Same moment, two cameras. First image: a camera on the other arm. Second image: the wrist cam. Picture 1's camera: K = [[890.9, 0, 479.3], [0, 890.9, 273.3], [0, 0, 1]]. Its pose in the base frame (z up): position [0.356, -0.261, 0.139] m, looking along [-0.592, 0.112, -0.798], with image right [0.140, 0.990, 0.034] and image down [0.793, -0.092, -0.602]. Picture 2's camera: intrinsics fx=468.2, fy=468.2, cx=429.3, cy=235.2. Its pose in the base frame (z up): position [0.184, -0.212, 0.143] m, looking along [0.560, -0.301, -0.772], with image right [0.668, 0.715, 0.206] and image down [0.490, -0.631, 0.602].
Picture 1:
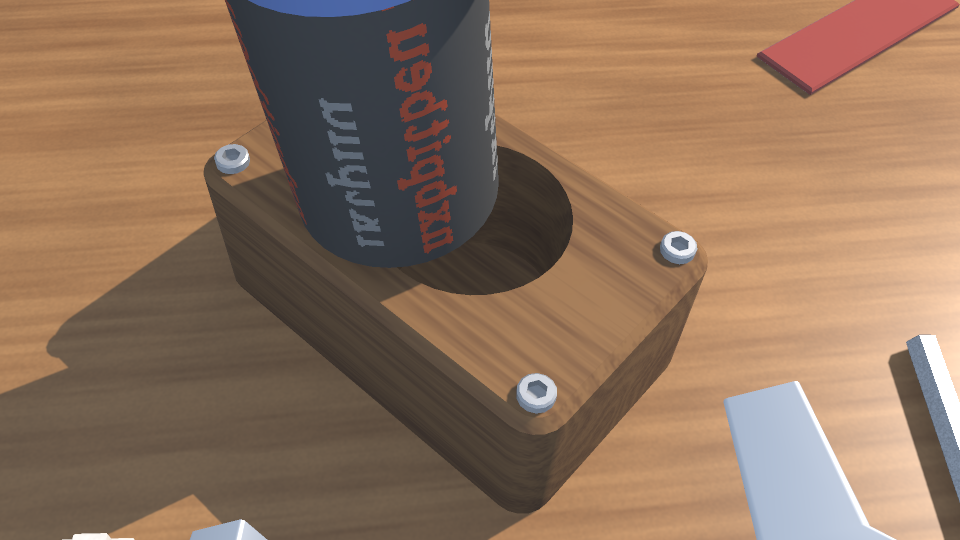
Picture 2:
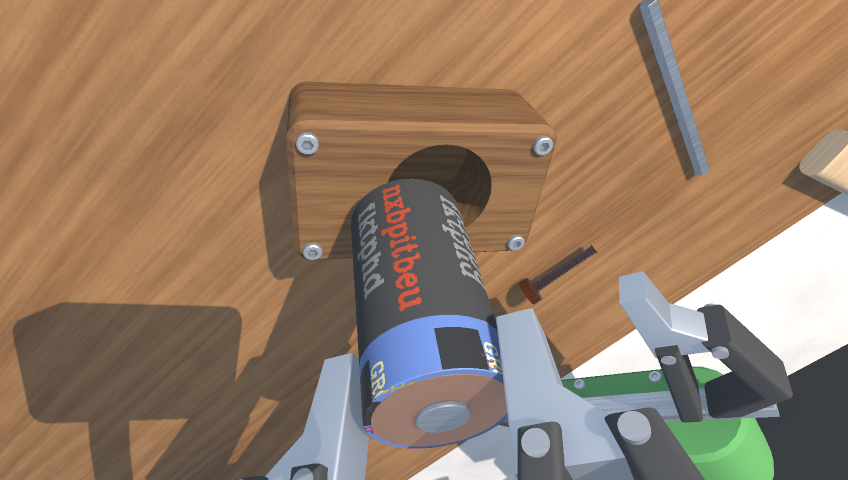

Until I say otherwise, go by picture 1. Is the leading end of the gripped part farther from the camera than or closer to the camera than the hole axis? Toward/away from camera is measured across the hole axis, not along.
farther
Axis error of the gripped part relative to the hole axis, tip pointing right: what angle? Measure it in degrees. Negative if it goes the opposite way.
5
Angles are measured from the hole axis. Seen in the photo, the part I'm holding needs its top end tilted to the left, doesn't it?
No
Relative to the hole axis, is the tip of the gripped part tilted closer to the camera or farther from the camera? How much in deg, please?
farther, 2°
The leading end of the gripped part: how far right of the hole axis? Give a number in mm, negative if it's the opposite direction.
-12.4
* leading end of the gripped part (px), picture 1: (398, 186)
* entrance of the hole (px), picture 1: (473, 213)
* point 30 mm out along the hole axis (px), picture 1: (479, 73)
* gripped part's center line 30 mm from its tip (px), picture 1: (370, 44)
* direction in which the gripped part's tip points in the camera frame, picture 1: [0.05, 0.57, 0.82]
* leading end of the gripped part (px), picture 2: (406, 222)
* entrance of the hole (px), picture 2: (439, 194)
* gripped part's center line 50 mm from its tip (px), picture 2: (433, 367)
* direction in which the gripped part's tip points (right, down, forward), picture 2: [-0.16, -0.67, 0.72]
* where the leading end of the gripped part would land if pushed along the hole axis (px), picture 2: (403, 214)
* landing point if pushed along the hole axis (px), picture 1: (399, 204)
